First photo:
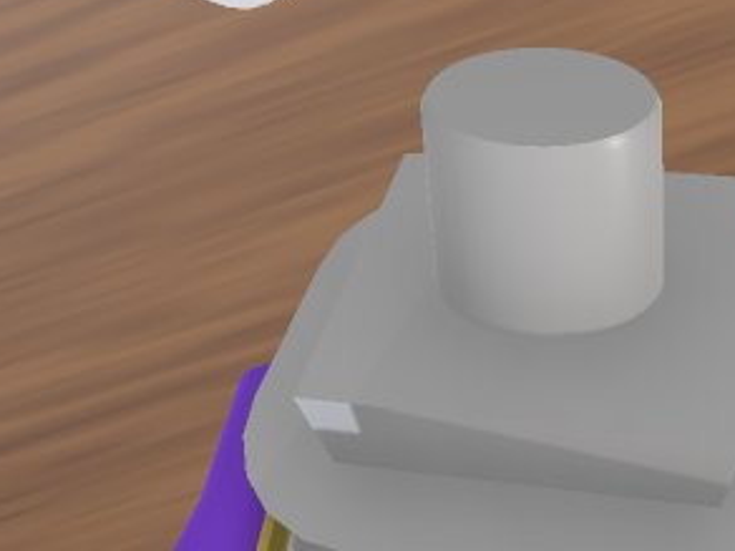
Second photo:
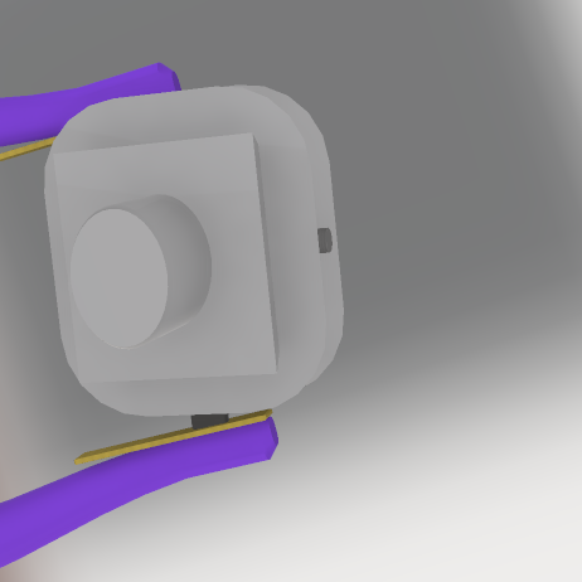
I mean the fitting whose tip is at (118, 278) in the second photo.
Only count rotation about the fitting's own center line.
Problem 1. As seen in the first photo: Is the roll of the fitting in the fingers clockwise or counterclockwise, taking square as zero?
clockwise
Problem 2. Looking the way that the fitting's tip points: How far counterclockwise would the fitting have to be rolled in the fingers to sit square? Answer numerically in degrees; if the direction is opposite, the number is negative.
-10
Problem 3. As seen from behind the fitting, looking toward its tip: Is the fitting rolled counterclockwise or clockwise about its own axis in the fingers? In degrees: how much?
counterclockwise, 10°
